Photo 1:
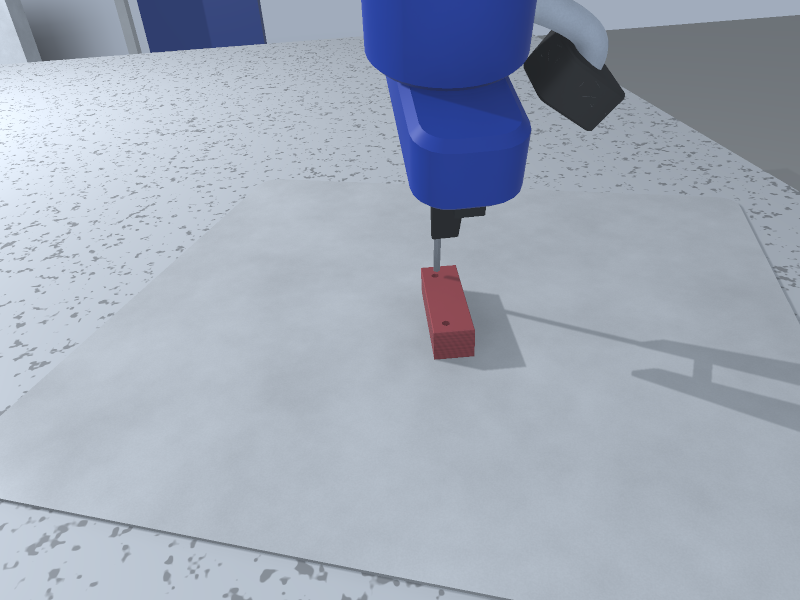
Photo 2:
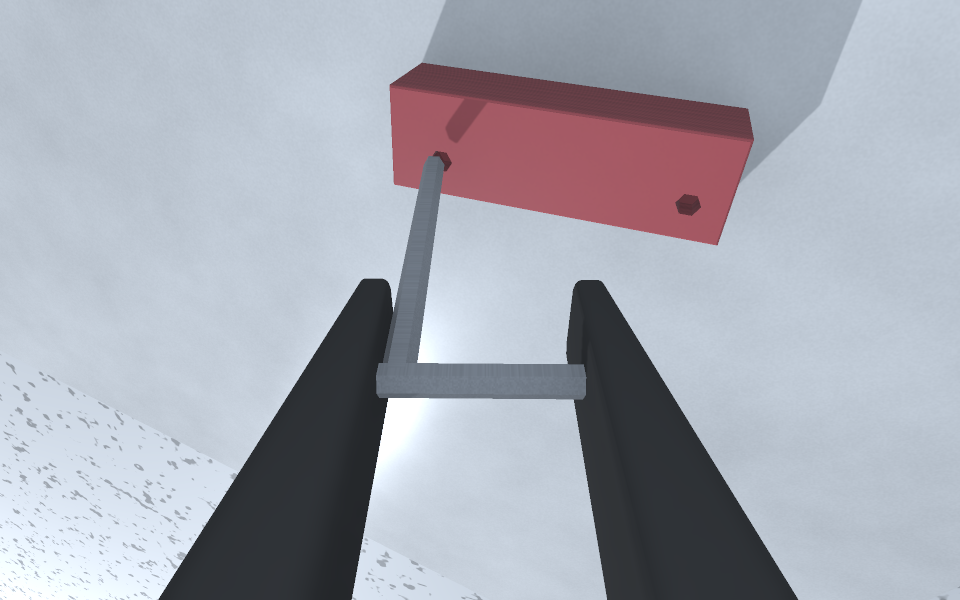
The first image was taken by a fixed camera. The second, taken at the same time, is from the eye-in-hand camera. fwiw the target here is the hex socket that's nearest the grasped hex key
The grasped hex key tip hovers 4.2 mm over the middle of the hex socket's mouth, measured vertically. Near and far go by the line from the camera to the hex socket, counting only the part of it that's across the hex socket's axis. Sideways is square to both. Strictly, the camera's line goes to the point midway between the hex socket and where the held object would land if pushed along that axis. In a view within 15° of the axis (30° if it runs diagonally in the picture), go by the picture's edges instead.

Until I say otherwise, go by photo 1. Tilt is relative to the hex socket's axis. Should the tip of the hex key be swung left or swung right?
It should be swung right.
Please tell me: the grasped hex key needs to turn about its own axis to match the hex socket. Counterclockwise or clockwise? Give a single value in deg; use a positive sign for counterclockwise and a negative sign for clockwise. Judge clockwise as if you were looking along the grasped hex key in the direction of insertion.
-2.7
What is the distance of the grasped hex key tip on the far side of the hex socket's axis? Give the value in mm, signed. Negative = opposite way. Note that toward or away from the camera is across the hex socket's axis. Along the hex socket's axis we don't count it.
0.2
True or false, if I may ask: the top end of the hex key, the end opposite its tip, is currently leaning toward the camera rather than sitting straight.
True
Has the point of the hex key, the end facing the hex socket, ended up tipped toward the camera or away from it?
Away from it
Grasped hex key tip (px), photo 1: (436, 269)
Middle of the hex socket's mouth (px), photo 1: (435, 275)
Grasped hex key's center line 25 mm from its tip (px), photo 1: (437, 241)
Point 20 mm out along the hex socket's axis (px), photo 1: (434, 248)
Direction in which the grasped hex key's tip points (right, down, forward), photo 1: [0.02, 0.65, 0.76]
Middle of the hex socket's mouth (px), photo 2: (441, 161)
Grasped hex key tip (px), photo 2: (434, 164)
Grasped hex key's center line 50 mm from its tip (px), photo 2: (410, 299)
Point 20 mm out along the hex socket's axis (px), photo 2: (406, 199)
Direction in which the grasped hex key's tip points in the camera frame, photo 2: [0.01, -0.59, 0.80]
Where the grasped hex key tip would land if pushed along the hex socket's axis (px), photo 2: (440, 157)
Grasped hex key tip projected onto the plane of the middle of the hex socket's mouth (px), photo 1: (436, 275)
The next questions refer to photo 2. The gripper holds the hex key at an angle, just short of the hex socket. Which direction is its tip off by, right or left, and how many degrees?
Left, 12.6 degrees
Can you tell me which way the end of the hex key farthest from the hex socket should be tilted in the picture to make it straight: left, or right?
Left
